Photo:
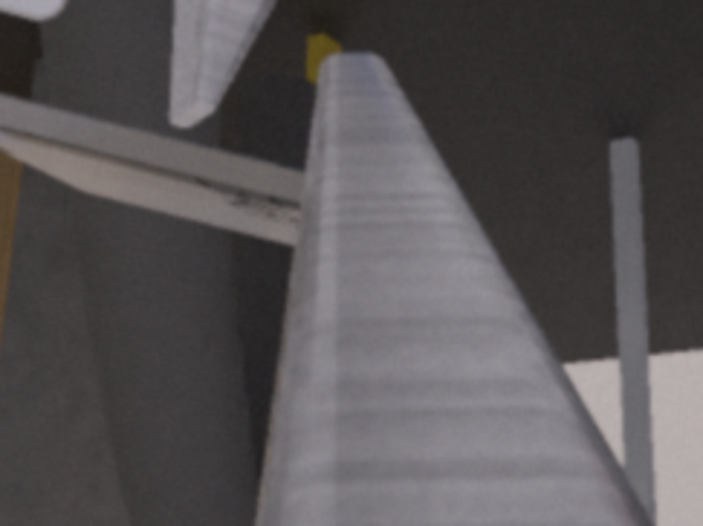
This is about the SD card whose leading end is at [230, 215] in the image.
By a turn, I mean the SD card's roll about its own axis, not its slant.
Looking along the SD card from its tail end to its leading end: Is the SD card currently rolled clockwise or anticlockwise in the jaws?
clockwise
